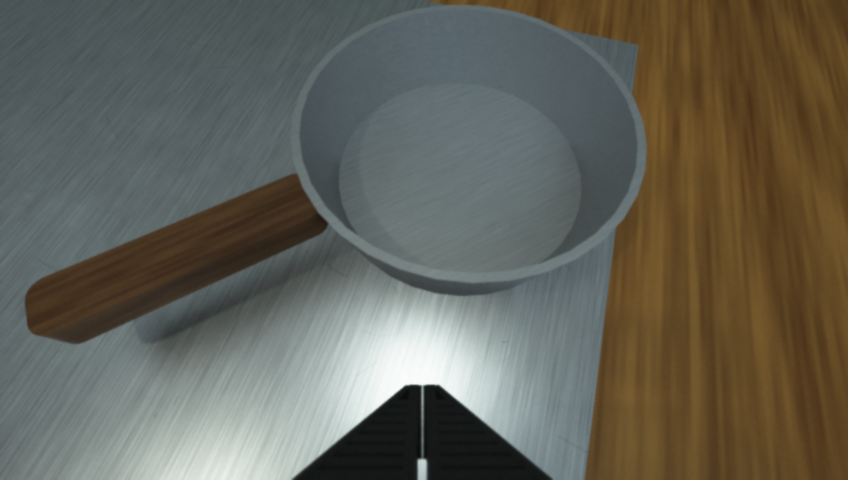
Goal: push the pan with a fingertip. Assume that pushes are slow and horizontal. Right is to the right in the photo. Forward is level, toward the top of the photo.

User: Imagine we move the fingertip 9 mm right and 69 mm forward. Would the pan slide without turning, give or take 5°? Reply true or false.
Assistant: true

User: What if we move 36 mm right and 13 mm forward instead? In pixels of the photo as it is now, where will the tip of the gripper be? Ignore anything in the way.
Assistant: (533, 357)

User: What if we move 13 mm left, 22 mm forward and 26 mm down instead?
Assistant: (389, 345)

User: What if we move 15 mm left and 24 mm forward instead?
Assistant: (376, 323)
